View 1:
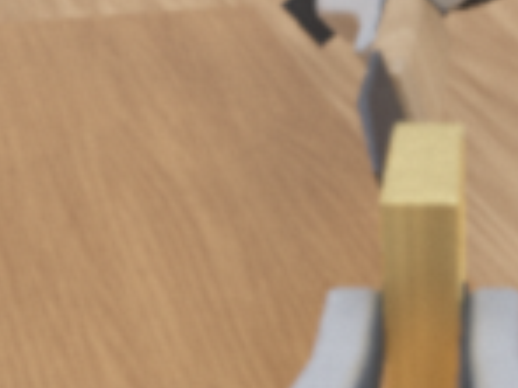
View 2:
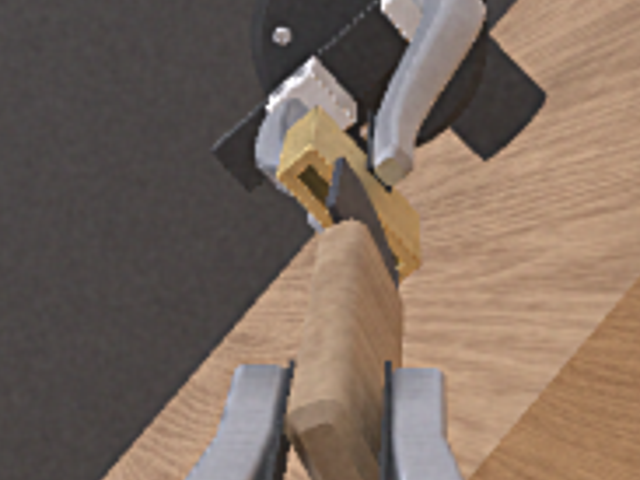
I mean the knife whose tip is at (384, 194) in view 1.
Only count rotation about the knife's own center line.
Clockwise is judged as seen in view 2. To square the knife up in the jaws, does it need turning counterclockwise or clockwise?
Clockwise
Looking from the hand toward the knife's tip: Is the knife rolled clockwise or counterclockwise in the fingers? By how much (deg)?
Counterclockwise, 24°
